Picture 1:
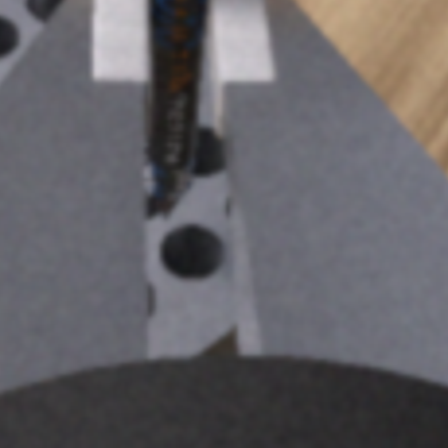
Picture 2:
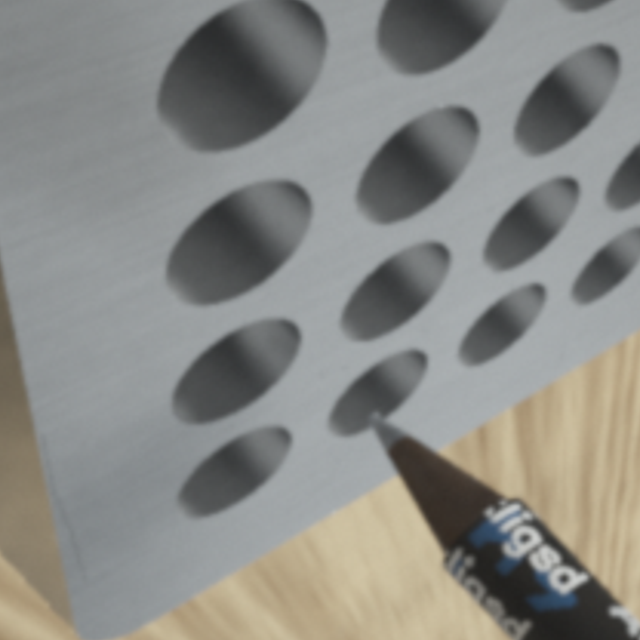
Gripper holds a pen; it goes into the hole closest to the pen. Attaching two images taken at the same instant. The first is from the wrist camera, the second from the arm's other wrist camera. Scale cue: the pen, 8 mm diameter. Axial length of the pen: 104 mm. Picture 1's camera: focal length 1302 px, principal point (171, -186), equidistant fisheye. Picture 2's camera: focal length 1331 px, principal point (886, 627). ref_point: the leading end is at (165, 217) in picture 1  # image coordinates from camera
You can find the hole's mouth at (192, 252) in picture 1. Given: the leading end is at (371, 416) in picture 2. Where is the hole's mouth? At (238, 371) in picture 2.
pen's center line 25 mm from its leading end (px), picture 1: (170, 138)
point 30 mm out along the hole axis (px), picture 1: (201, 162)
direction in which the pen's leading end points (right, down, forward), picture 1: [-0.03, 0.74, 0.67]
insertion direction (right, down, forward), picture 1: [-0.03, 0.74, 0.67]
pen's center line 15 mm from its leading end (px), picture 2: (503, 555)
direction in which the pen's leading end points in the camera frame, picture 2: [-0.69, -0.72, 0.02]
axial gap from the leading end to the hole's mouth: 9.7 mm
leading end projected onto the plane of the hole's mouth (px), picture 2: (286, 326)
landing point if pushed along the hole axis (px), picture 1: (163, 244)

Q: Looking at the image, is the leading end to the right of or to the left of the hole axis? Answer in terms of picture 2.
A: right

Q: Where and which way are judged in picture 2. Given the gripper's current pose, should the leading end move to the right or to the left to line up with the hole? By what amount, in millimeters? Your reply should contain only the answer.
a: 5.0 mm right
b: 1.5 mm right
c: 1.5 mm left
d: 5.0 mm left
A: d

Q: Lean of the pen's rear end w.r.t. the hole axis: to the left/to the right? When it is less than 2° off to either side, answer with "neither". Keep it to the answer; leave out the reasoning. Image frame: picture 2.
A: neither

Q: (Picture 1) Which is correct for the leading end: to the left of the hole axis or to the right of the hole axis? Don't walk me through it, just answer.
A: left
